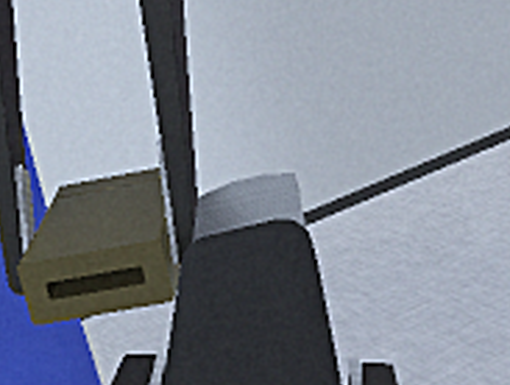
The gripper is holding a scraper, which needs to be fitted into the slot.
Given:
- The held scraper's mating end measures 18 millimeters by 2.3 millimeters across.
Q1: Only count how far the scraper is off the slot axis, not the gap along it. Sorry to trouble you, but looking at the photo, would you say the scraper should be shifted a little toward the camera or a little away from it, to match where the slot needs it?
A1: away

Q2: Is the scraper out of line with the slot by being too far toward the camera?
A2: Yes

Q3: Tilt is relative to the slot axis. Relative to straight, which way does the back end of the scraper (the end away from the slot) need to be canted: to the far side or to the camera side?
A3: Far side

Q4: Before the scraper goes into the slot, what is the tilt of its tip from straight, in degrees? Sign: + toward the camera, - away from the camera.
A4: -9°

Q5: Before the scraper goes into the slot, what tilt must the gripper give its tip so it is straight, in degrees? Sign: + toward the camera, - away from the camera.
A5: +9°

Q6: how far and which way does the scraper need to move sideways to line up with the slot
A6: 22.5 mm left

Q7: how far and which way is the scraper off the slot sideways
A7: 22.5 mm right

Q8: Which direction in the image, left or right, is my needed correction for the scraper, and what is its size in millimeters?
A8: Left, 22.5 mm
